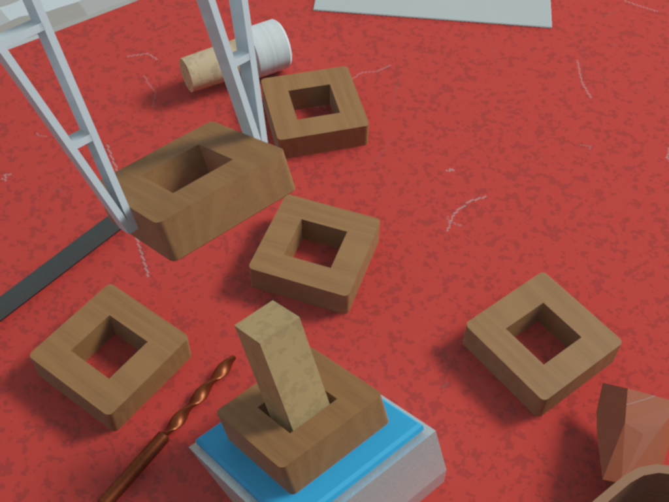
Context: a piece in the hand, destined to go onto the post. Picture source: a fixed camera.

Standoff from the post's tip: 41 mm
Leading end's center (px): [200, 205]
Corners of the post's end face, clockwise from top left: [234, 325], [272, 300], [299, 316], [259, 343]
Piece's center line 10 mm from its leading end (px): [188, 172]

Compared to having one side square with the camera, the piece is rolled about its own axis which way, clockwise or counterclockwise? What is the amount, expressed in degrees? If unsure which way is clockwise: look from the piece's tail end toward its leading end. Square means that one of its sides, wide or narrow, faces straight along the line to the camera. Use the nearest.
21° counterclockwise
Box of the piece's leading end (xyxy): [108, 156, 298, 263]
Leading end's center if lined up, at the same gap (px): [220, 197]
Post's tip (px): [266, 321]
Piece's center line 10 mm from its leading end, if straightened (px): [188, 172]

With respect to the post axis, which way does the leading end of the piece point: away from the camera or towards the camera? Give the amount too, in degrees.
0°
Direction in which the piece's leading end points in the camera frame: [0.25, 0.82, 0.52]
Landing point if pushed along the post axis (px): [248, 328]
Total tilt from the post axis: 0°
